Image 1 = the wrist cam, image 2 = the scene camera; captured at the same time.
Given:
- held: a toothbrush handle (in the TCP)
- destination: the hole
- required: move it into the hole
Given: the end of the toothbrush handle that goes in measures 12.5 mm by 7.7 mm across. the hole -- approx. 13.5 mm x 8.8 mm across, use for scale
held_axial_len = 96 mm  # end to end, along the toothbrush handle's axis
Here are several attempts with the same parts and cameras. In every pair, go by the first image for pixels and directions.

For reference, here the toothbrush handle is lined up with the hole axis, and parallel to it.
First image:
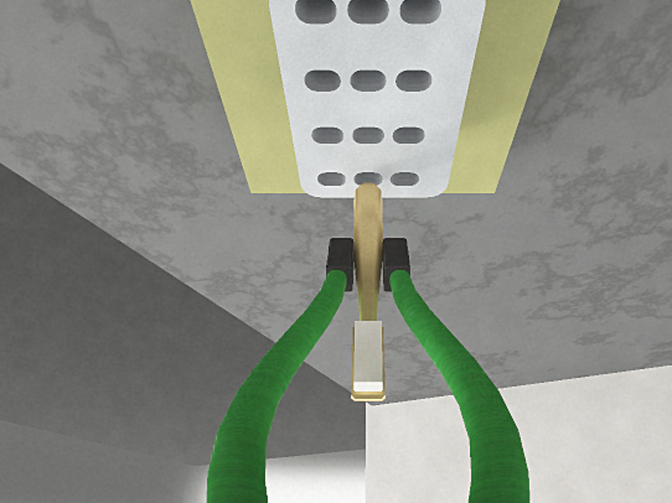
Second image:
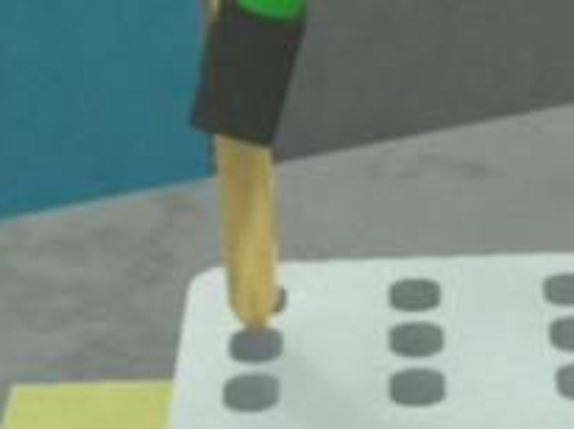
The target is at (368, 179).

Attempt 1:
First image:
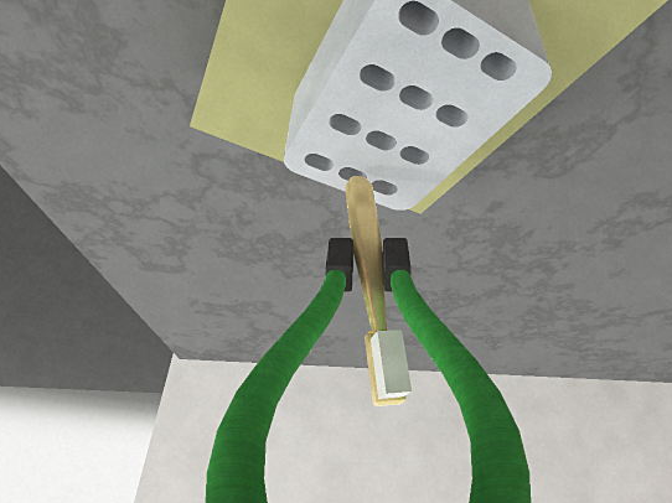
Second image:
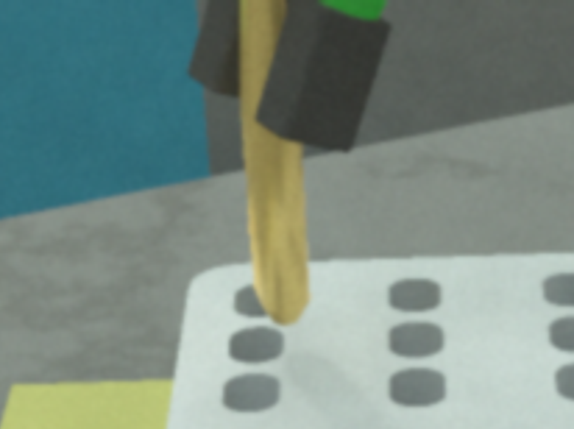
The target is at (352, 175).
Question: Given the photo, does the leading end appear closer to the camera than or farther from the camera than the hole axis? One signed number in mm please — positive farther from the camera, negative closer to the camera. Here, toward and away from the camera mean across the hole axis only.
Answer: -4.0
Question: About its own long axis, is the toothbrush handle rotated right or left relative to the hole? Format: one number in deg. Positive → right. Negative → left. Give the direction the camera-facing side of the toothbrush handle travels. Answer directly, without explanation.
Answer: -15
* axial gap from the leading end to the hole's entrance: 5.6 mm

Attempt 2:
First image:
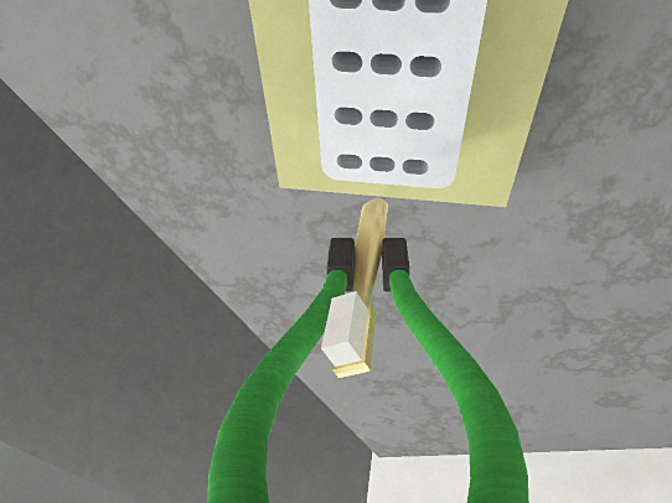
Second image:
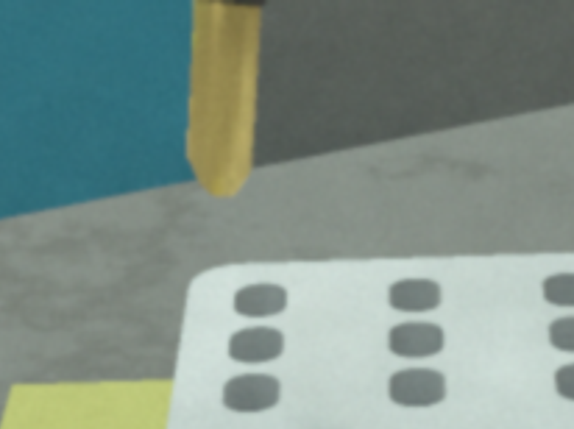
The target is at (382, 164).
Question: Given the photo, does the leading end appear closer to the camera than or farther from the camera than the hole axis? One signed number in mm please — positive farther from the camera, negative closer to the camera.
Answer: 4.1
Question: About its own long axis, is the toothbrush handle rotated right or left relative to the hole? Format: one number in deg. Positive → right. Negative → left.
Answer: -27
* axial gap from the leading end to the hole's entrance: 26.5 mm

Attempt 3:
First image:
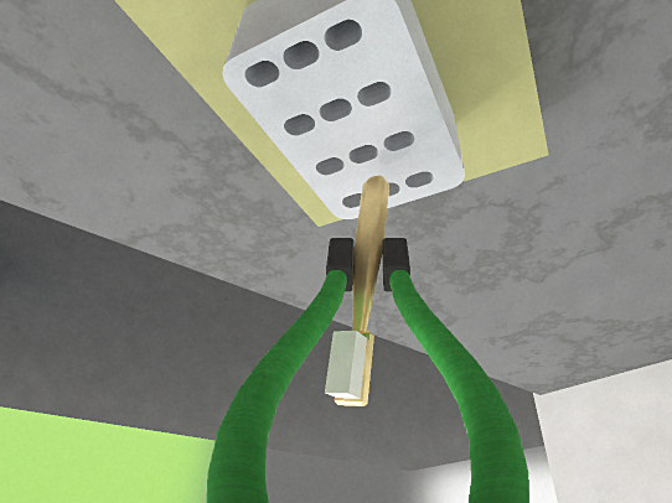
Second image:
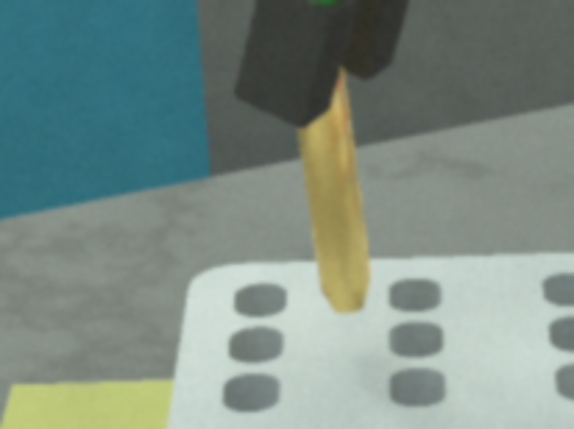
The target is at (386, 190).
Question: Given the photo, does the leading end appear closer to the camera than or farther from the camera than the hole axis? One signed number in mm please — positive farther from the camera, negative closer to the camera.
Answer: -14.5
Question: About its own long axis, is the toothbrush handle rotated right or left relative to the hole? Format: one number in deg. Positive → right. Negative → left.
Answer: 2
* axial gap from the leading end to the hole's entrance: 6.7 mm
